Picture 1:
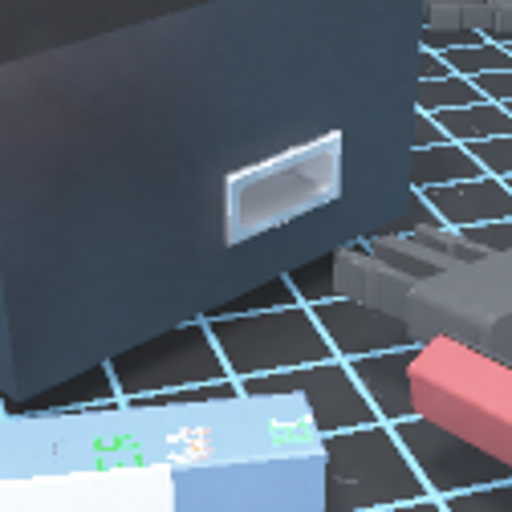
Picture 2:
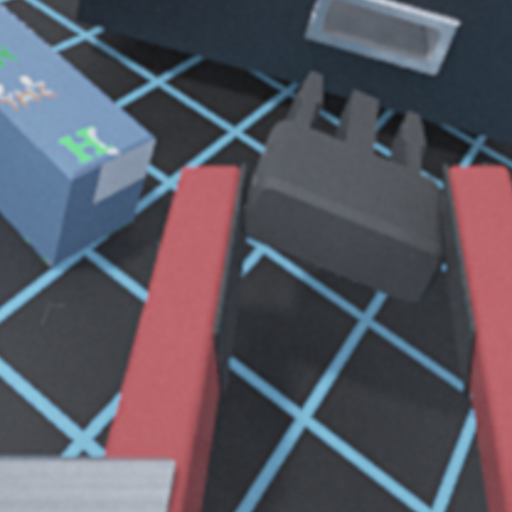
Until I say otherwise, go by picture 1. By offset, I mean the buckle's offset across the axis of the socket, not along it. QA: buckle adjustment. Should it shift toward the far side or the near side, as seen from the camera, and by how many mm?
Far side, 2.2 mm

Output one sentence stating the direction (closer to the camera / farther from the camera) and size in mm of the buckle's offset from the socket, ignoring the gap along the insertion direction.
The buckle is 2.2 mm closer to the camera.

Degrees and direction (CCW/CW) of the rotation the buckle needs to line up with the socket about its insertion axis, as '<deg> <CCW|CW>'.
4.3 CCW

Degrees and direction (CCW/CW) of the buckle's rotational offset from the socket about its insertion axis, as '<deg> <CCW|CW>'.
4.3 CW

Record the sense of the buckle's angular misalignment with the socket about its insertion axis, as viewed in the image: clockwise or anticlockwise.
clockwise

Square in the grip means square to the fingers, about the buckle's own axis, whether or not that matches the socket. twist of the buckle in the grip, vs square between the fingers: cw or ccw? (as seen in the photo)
cw

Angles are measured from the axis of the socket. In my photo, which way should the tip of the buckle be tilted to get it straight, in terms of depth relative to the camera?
Toward the camera

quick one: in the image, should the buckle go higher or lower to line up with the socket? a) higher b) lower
a

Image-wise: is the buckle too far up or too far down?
Too far down

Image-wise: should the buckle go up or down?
Up

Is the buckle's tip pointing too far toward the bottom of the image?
Yes

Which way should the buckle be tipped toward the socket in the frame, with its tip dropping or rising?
rising
